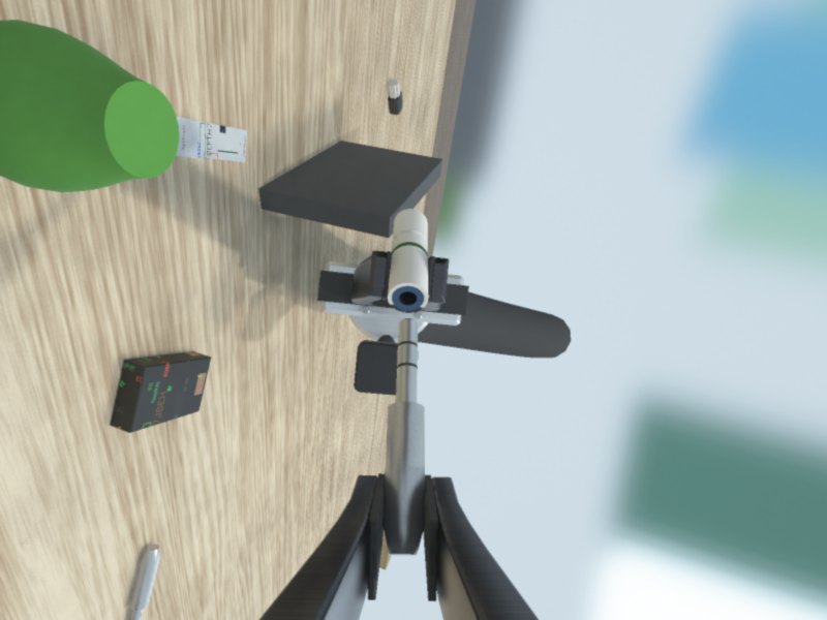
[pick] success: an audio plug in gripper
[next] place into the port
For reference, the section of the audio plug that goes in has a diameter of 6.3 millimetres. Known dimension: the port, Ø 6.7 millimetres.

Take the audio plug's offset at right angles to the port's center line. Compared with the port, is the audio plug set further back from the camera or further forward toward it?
Further forward

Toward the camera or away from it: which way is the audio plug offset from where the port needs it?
Toward

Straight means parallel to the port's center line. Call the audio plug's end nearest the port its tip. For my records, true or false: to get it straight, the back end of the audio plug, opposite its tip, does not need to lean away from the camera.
True

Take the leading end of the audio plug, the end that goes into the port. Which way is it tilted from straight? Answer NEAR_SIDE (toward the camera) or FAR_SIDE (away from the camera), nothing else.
NEAR_SIDE

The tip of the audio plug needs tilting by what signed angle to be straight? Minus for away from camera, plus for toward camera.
-14°
